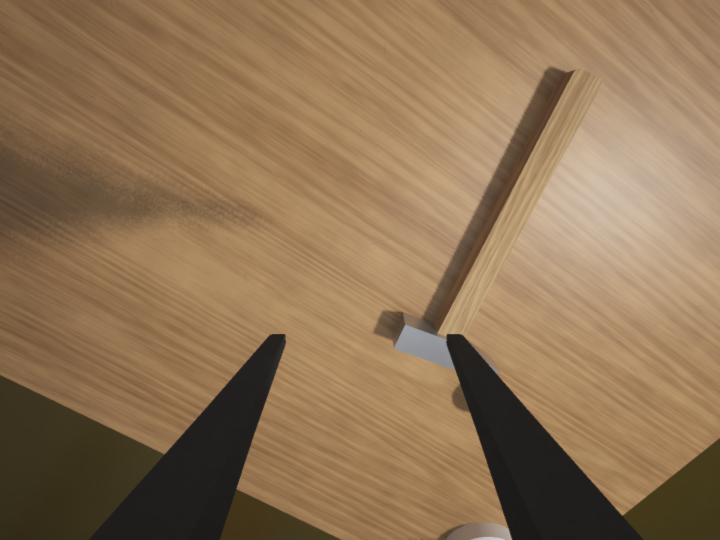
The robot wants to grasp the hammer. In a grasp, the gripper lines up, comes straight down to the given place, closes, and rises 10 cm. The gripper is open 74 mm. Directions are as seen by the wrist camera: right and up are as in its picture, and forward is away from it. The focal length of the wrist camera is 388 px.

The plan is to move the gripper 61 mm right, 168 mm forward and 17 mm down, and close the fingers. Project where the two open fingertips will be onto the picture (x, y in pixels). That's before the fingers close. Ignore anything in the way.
[390, 324] and [472, 323]

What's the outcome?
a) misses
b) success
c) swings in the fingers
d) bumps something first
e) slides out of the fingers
b

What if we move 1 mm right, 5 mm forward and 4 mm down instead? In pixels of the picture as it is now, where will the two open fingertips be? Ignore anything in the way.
[288, 344] and [445, 344]

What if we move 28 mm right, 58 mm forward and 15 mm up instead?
[350, 297] and [471, 297]

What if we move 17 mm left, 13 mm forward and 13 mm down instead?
[255, 360] and [404, 360]

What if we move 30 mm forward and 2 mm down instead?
[296, 332] and [434, 332]
